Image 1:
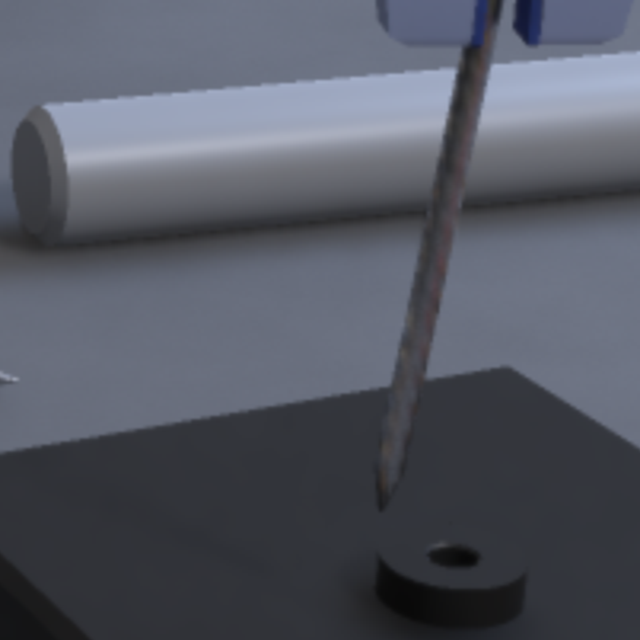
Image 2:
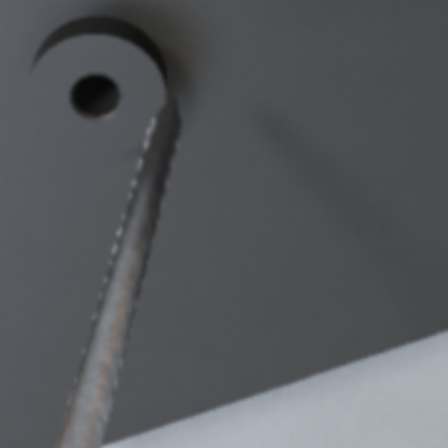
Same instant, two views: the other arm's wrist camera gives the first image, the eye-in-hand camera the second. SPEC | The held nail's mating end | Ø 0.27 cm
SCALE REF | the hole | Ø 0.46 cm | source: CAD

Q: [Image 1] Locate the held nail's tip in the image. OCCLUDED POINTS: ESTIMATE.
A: [380, 511]

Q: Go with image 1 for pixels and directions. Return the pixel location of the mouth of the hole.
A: [452, 555]

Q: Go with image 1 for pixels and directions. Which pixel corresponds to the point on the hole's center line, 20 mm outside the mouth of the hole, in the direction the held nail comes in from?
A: [470, 356]

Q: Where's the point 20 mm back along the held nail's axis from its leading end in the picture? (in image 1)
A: [424, 303]

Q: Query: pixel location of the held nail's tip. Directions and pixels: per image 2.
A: [174, 98]

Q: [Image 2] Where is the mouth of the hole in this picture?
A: [96, 97]

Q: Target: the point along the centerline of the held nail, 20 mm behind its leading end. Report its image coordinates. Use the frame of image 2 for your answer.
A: [132, 248]

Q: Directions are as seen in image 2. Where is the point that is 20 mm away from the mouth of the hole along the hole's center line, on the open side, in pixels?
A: [77, 218]

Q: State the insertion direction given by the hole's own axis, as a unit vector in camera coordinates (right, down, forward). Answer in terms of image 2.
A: [-0.03, -0.34, 0.94]

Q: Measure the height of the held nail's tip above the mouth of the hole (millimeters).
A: 6.0

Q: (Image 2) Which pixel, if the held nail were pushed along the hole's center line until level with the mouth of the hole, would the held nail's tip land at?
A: [175, 67]

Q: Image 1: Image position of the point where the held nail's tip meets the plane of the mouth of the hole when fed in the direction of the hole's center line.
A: [375, 570]

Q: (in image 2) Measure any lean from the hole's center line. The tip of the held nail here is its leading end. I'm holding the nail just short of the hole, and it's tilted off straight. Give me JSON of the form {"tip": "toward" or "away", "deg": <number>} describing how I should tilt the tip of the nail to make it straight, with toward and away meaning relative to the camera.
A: {"tip": "away", "deg": 6}

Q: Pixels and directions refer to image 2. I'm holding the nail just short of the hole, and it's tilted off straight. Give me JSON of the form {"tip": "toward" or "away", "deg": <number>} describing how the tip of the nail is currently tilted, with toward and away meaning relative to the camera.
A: {"tip": "toward", "deg": 6}

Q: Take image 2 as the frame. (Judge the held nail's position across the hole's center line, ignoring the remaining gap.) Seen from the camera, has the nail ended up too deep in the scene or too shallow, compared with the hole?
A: Too shallow

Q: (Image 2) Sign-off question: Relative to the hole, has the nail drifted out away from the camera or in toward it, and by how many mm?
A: In toward the camera, 3.9 mm

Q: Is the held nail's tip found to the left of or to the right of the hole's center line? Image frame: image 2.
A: right

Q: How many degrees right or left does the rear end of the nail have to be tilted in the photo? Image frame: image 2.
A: 7° right.

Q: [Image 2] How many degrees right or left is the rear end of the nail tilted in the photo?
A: 7° left.

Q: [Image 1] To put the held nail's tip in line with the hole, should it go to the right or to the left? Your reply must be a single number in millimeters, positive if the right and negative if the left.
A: 6.6

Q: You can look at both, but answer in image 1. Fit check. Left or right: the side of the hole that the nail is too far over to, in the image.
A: Left

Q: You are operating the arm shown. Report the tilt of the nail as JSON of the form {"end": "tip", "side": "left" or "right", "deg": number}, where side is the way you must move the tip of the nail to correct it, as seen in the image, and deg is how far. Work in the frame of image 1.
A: {"end": "tip", "side": "right", "deg": 7}

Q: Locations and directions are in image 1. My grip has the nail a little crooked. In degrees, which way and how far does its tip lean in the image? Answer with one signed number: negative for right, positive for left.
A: 7°
